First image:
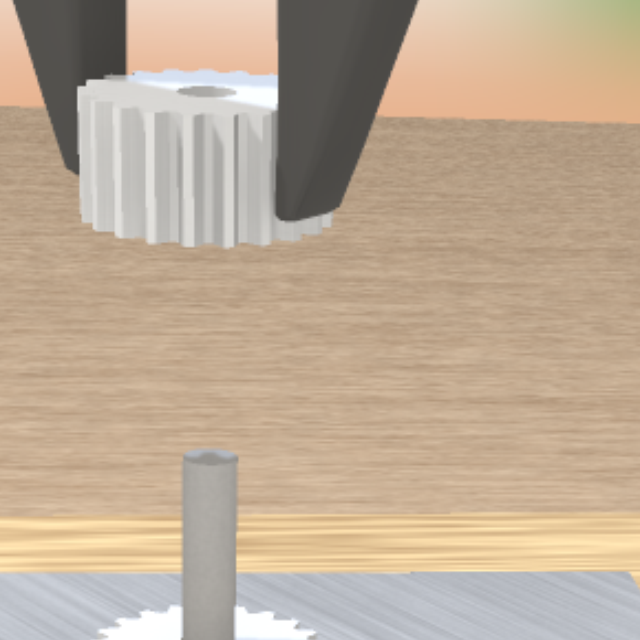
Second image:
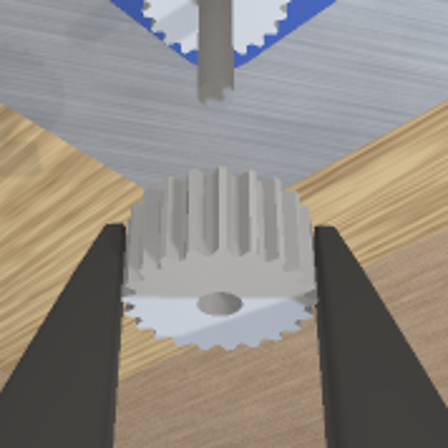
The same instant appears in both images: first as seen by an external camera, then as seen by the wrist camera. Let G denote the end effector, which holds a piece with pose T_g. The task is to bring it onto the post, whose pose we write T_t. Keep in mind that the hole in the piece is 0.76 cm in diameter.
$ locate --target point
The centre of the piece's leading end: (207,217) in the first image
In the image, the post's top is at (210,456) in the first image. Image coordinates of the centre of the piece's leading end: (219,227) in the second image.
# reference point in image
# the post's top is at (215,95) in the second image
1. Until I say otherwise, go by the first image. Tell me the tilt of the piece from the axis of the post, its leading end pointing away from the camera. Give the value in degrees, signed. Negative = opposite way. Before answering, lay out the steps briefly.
Leading end at (207,217)
10 mm back along its center line: (207,138)
If it were straight, that would be at (208,138)
The difference has a component of 0.3 px nearer to the camera
At about 1.43 px/mm, that's 0.3 / 1.43 = 0.2 mm
Its back end leans asin(0.2 / 10) = 1° that way, so its leading end points further from the camera
Answer: 1
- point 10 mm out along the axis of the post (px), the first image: (211,384)
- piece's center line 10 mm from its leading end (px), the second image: (219,274)
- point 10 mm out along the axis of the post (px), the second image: (216,133)
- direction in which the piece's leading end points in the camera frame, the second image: [0.00, -0.83, 0.56]
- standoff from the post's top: 32.1 mm
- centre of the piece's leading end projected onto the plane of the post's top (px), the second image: (218,93)
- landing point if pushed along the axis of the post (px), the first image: (205,456)

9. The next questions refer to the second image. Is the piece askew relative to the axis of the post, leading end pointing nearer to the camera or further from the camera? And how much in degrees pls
1° further
